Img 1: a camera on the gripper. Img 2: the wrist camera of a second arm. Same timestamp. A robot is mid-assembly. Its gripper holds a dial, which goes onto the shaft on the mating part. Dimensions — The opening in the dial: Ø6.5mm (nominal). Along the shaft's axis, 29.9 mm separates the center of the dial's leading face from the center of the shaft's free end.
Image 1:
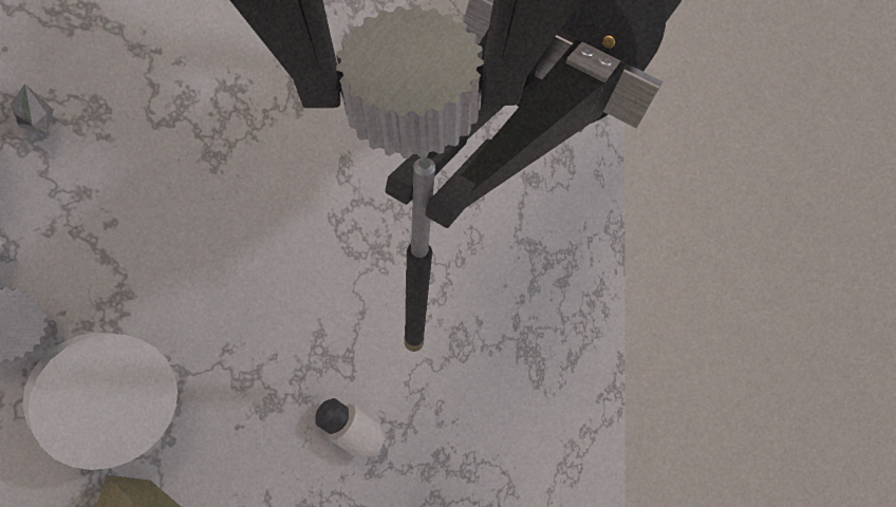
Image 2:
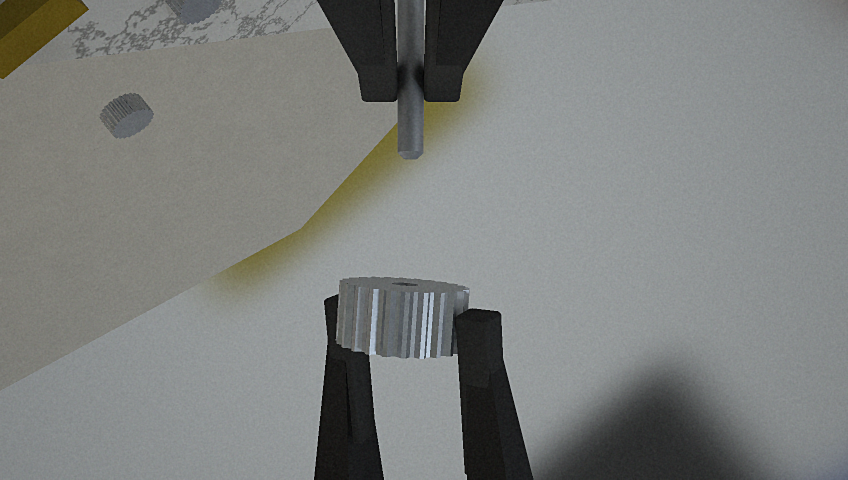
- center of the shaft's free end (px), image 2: (410, 158)
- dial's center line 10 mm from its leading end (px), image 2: (402, 325)
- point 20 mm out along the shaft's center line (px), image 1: (427, 118)
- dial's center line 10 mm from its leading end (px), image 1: (410, 73)
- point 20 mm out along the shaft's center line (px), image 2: (410, 244)
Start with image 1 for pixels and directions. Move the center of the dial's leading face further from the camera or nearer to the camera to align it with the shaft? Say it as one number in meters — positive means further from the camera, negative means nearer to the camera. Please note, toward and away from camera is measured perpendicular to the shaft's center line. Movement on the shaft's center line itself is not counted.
0.004
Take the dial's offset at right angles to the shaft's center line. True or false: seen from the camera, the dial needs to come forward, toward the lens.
False
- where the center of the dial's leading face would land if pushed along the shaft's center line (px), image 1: (411, 174)
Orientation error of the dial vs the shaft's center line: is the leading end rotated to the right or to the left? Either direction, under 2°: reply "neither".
right
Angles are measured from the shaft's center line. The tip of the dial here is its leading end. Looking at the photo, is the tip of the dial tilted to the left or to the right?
To the right.
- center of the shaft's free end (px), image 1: (424, 163)
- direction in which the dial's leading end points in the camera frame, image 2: [0.07, -1.00, -0.03]
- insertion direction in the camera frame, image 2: [0.00, -1.00, -0.01]
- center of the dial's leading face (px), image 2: (404, 284)
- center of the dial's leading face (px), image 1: (412, 103)
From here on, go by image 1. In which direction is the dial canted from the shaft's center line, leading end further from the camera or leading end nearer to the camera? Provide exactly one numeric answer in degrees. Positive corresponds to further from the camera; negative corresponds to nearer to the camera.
-0.9
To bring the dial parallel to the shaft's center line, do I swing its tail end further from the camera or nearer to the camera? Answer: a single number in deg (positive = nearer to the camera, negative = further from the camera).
0.9
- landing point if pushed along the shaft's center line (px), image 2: (405, 161)
